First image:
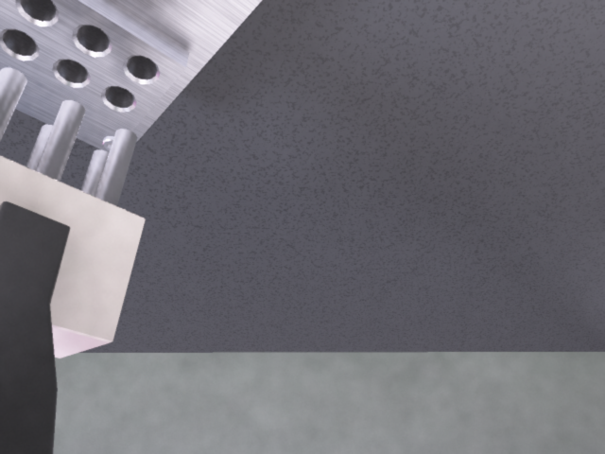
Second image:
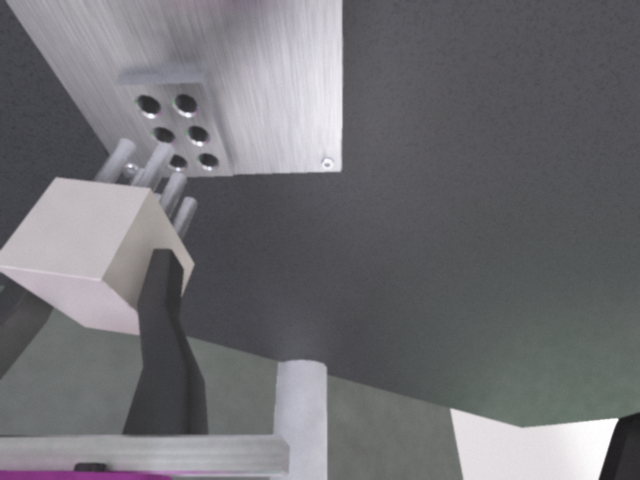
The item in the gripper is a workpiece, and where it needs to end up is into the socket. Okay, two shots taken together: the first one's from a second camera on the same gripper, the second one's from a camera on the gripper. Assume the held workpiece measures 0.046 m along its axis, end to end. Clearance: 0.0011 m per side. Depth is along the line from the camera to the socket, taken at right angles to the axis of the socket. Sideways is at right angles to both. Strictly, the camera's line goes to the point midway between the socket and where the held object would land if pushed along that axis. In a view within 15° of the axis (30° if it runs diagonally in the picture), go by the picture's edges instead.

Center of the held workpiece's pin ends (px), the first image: (63, 119)
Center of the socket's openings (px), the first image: (81, 57)
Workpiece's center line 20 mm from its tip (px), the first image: (32, 198)
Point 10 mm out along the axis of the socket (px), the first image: (70, 86)
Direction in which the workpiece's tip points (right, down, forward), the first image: [0.09, -0.88, 0.47]
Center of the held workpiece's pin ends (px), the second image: (162, 175)
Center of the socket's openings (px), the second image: (180, 136)
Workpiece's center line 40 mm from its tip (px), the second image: (102, 286)
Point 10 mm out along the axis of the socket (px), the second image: (174, 156)
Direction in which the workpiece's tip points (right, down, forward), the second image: [0.15, -0.82, 0.55]
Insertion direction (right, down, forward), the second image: [0.00, -0.82, 0.57]
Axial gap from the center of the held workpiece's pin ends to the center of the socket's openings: 17 mm
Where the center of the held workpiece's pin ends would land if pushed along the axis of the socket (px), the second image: (174, 139)
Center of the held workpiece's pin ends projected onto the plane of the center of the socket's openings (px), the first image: (82, 68)
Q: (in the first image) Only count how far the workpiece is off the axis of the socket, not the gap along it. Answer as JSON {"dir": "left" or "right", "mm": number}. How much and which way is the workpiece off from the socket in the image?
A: {"dir": "right", "mm": 1}
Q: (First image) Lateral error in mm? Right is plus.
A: 1 mm
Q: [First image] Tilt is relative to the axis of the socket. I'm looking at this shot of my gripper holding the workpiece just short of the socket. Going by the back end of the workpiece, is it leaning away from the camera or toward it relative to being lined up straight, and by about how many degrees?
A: Away from the camera, 8°
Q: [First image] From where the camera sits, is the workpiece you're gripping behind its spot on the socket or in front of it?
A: Behind
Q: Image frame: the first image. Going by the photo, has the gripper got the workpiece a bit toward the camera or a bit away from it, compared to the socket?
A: A bit away from the camera, 3 mm.
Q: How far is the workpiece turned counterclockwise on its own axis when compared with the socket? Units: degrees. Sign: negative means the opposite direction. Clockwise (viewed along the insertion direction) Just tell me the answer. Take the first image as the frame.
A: -2
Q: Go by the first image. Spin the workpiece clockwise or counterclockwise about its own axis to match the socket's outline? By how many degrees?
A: Counterclockwise, 2°
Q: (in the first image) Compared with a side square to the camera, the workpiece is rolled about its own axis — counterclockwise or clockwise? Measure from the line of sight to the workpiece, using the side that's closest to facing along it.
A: Clockwise
